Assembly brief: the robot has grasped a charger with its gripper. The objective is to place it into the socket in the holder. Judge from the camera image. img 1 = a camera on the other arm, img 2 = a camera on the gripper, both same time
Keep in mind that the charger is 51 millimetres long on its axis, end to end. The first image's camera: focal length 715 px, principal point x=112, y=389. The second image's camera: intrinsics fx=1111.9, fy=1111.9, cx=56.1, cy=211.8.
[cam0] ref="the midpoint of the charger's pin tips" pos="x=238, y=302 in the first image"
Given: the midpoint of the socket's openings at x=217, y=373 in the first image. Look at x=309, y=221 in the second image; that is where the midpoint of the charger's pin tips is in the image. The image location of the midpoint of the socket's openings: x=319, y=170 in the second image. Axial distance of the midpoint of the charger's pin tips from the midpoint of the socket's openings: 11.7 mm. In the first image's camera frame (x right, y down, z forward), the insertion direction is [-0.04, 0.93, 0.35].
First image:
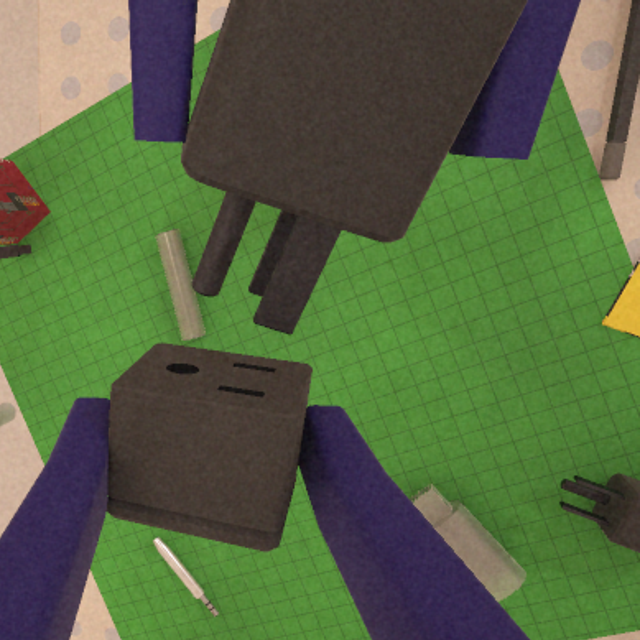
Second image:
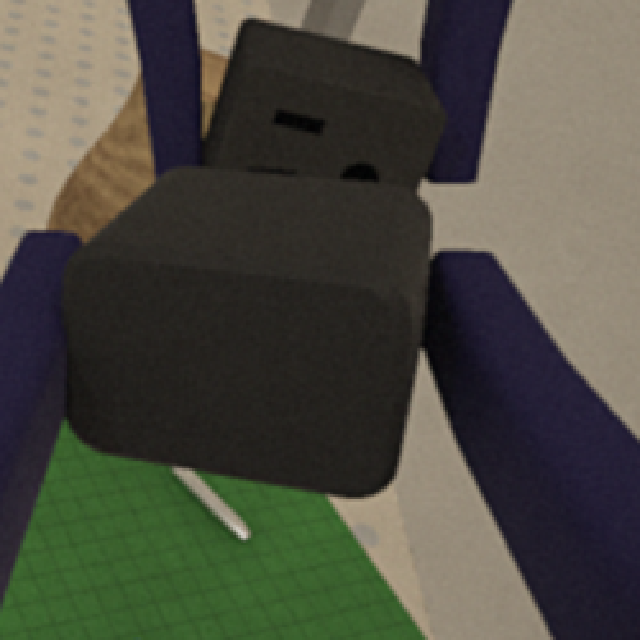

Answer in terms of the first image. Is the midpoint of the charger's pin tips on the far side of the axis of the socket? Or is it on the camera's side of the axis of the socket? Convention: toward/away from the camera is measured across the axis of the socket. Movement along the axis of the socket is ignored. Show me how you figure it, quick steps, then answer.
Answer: The first image: tip at x=238, y=302, socket at x=217, y=373
The second image: tip at x=309, y=221, socket at x=319, y=170
Let g be the gap along the axis, d the offset away from the first image's camera, and s the offset to the right in the first image
s ≈ 2.2 mm
In the first image it looks 11.9 mm out along the axis: 0.95 g + 0.32 d = 11.9
In the second image it looks 6.4 mm out along the axis: 0.42 g + 0.84 d - 0.33 s = 6.4
Solving: g = 11.6 mm, d = 2.7 mm
Final answer: Far side
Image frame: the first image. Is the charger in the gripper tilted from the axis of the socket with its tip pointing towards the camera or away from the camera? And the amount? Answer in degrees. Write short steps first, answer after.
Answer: If it were straight, the charger would be seen about 77° from end-on
It's seen about 70° from end-on
Its rear end leans 77 - 70 = 7° towards the camera, so its tip points away from the camera
Final answer: Away, 7°
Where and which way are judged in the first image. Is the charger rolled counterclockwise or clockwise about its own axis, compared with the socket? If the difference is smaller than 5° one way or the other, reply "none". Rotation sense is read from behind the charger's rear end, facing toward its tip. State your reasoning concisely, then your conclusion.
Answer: Across its tip, its midline runs from x=190, y=287 to x=285, y=317
Matched to the socket, that would run from x=192, y=282 to x=285, y=322
So it's rolled about 15° counterclockwise
Final answer: Counterclockwise
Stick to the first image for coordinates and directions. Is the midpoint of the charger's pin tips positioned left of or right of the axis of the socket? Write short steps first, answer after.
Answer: Tip at x=238, y=302, socket at x=217, y=373
Gap along the axis ≈ 11.7 mm
Pushed straight in, it lands at x=231, y=370
Its miss has a component of 13.5 px right
Scale that way ≈ 6.06 px/mm
Offset = 13.5 / 6.06 = 2.2 mm
Final answer: Right
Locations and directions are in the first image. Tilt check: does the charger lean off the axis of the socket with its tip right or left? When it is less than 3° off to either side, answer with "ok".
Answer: Left
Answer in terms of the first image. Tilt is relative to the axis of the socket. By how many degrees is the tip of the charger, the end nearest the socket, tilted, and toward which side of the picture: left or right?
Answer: 16° to the left
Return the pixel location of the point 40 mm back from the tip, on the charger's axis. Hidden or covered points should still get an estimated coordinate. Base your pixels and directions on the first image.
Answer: x=348, y=41
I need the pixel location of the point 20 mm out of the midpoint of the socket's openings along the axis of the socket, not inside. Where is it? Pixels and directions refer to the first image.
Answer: x=229, y=252
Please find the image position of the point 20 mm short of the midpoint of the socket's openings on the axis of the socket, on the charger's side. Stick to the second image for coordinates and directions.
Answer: x=335, y=234
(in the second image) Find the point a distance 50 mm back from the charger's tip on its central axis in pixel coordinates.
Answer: x=224, y=369
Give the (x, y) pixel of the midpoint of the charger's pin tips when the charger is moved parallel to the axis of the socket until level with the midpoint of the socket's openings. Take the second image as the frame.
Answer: x=301, y=185
